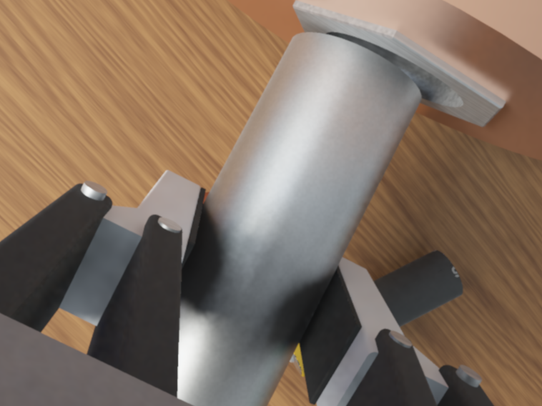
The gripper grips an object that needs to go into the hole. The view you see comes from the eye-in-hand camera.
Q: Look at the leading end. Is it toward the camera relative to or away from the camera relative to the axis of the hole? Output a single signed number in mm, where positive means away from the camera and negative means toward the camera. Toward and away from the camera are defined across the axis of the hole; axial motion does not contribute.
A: 7.8

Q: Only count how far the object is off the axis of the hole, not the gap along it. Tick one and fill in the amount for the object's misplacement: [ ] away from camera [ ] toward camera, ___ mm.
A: Away from camera, 7.8 mm

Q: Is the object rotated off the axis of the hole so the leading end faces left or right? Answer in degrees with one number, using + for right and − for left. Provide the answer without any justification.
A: -2

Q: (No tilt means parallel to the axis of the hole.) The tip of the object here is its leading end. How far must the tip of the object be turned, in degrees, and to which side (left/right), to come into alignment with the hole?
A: 2 degrees, right

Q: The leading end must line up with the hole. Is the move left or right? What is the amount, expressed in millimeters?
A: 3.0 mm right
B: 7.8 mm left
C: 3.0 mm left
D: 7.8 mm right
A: D

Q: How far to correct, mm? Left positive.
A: -7.8 mm

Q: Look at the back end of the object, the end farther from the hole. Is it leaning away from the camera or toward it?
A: Toward it

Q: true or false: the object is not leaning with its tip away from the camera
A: false
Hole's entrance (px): (392, 70)
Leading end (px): (354, 71)
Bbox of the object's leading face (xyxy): [291, 32, 421, 107]
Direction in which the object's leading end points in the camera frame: [0.47, -0.87, 0.13]
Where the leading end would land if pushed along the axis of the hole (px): (360, 60)
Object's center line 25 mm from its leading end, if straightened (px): (305, 158)
